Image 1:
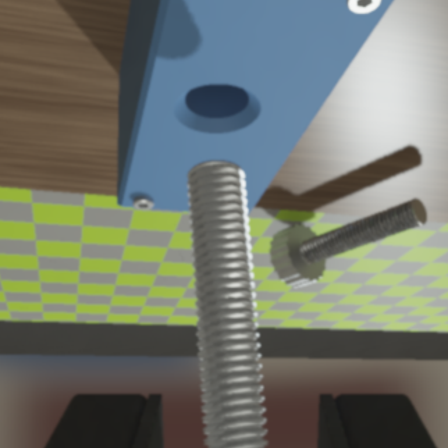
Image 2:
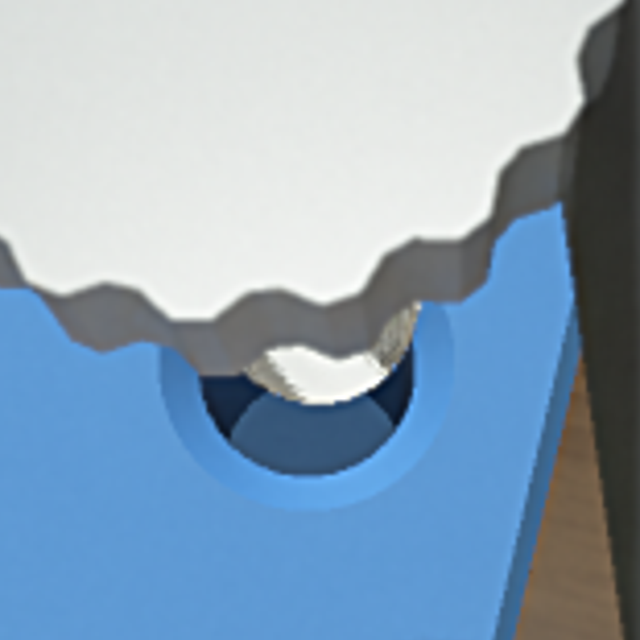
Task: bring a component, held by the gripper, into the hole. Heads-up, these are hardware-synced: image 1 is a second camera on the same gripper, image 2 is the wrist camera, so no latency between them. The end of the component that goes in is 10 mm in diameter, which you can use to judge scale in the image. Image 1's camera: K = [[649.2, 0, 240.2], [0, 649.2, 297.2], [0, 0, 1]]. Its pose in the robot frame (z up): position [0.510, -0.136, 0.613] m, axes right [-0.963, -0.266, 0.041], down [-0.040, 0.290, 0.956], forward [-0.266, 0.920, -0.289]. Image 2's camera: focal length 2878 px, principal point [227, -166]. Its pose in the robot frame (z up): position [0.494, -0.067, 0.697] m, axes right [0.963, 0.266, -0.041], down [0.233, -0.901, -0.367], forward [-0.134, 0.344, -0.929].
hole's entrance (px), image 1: [217, 110]
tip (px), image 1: [215, 173]
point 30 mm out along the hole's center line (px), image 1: [222, 269]
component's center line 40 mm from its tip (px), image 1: [233, 405]
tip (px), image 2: [318, 304]
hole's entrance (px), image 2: [306, 359]
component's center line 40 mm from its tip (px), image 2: [260, 84]
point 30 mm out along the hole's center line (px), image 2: [295, 220]
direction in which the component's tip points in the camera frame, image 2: [0.08, 0.35, 0.93]
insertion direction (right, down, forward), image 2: [0.04, 0.37, 0.93]
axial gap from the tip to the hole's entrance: 12.3 mm
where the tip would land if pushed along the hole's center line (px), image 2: [321, 355]
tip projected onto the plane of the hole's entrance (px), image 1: [213, 111]
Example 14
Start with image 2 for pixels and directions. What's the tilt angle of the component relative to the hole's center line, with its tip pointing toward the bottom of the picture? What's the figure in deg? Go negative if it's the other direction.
-1
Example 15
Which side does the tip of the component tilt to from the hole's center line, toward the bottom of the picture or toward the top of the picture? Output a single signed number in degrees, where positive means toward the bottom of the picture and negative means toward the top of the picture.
-1
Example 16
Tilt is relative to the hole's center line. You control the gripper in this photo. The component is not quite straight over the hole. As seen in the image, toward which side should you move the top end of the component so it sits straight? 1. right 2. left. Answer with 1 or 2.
1
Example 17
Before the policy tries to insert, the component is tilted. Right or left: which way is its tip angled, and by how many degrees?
Right, 2 degrees
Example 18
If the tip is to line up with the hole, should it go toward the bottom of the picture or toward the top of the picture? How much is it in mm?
down, 0.2 mm
